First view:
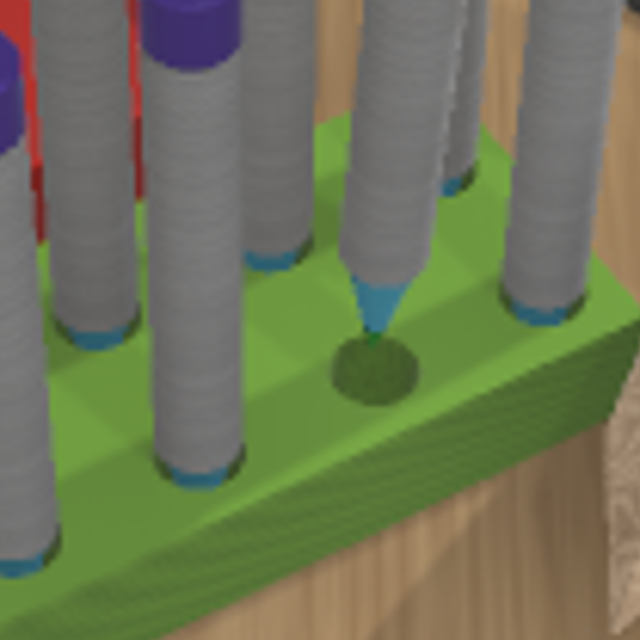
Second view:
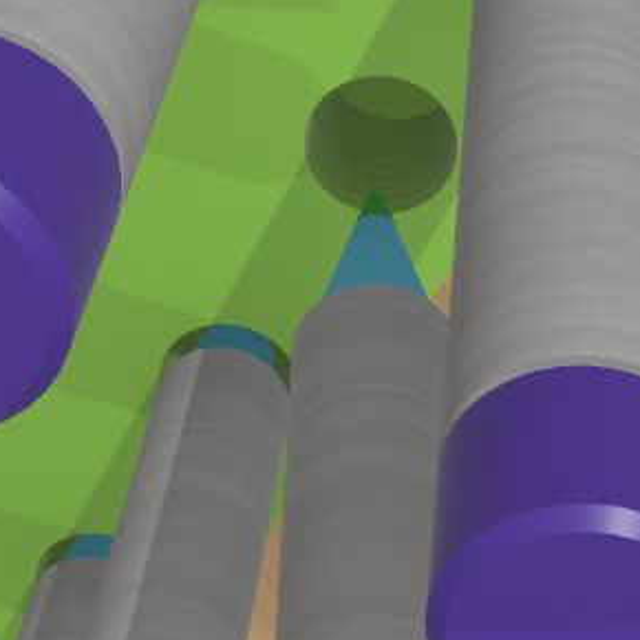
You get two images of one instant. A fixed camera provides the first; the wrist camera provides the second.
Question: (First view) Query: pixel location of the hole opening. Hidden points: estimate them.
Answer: (374, 370)

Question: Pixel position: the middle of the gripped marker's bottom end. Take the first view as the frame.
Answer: (372, 344)

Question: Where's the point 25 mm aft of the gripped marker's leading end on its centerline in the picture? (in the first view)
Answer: (382, 264)

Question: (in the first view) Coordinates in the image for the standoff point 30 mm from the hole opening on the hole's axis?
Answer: (379, 266)

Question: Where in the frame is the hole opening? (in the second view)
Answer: (380, 146)

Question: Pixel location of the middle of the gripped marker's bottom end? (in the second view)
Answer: (375, 198)

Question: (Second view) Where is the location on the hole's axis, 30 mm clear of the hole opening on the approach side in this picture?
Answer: (360, 279)

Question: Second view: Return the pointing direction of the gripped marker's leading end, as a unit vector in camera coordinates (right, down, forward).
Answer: [0.00, -0.61, 0.79]

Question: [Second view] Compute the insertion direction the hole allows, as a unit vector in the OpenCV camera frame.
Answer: [0.07, -0.57, 0.82]

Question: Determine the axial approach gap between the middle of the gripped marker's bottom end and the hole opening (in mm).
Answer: 9.5

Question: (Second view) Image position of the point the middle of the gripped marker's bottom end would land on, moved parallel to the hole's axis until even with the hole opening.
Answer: (381, 159)

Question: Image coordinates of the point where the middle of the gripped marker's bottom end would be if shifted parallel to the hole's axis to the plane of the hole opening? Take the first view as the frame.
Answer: (370, 376)

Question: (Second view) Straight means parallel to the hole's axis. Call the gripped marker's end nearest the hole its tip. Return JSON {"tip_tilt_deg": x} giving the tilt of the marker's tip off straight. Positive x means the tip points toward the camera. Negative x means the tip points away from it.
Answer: {"tip_tilt_deg": 2}

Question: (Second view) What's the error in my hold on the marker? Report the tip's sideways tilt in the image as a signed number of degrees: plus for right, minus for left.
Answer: -4°

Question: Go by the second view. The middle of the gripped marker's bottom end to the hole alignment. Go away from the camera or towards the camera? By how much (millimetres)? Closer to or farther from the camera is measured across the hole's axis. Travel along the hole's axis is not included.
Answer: 1.6 mm towards

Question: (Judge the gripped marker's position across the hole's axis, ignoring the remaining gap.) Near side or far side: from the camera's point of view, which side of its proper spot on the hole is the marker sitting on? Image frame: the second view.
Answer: Far side
